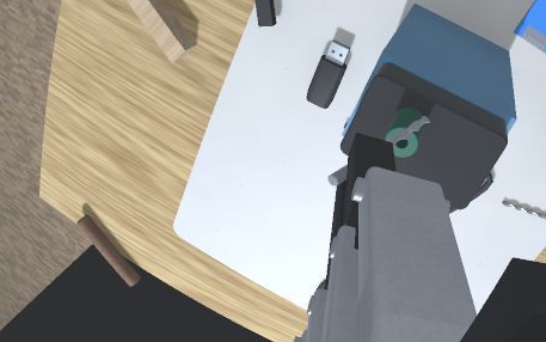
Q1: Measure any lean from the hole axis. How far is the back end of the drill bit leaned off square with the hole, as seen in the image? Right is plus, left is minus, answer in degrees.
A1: -20°
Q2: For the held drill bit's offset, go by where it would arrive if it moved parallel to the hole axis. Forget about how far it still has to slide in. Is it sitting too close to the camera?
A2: Yes
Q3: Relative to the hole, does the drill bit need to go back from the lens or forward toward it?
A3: Back from the lens, 12 mm.
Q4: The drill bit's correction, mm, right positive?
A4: -6 mm
